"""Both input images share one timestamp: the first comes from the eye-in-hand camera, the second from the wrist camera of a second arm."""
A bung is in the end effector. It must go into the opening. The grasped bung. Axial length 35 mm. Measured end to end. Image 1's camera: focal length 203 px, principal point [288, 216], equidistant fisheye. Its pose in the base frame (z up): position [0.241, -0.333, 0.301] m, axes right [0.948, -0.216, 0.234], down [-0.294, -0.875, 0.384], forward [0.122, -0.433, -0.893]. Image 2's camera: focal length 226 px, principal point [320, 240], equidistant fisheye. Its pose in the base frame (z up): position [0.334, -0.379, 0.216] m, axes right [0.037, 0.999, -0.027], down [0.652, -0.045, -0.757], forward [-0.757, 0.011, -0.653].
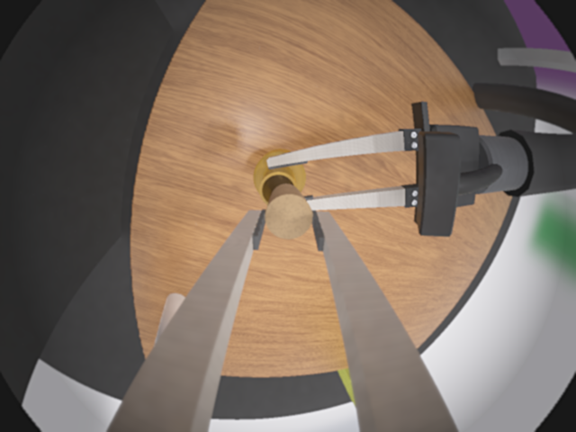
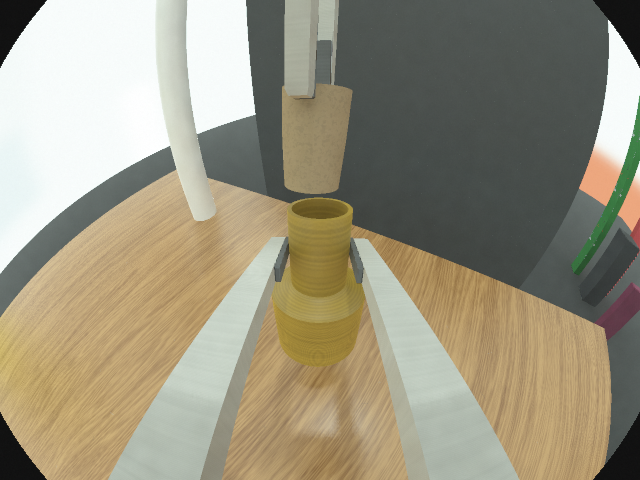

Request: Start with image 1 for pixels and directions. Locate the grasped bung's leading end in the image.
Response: [286, 198]

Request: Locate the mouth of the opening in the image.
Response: [278, 190]

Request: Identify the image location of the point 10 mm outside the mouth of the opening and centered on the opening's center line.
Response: [278, 195]

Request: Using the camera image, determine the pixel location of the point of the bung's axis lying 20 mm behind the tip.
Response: [287, 208]

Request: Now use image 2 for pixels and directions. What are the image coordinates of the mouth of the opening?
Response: [320, 207]

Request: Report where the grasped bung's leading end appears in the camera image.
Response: [311, 185]

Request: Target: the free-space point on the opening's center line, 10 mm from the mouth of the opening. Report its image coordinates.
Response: [320, 183]

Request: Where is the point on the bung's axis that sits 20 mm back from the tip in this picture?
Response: [314, 131]

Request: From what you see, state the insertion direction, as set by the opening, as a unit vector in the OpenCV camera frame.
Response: [-0.02, 0.88, 0.48]

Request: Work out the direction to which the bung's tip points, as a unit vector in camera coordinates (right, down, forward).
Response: [-0.06, 0.86, 0.51]

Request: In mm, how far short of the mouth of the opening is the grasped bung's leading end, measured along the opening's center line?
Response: 10.8 mm

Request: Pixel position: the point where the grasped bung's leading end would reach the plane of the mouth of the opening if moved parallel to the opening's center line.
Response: [311, 211]

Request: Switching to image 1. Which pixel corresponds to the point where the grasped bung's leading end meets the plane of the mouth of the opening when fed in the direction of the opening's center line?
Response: [285, 193]

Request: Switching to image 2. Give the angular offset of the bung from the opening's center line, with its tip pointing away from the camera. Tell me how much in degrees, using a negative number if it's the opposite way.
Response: +2

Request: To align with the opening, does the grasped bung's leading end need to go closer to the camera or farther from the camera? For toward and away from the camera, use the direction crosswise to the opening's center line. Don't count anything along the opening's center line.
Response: Farther

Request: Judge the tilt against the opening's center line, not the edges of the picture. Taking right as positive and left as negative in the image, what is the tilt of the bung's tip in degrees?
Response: -3°

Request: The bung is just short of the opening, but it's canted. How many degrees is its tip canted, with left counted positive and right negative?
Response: +3°

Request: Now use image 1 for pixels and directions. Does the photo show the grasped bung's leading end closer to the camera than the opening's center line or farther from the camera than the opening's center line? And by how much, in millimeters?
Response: 2.2 mm farther

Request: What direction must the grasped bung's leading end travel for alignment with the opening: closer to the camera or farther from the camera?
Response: Closer
